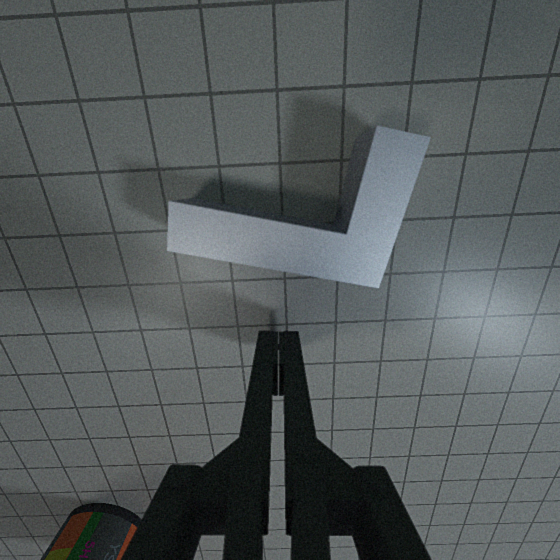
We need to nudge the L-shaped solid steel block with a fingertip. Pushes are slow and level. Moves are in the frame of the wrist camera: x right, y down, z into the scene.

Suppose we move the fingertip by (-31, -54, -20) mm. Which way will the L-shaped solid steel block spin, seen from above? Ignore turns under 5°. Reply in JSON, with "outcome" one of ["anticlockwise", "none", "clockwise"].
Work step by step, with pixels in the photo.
The push goes from (278, 346) to (193, 212).
In the photo, it goes mostly up.
The center of mass is at (306, 225).
The push's line passes left of the center of mass.
Pushing up, left of the center of mass, turns it clockwise.
Answer: {"outcome": "clockwise"}
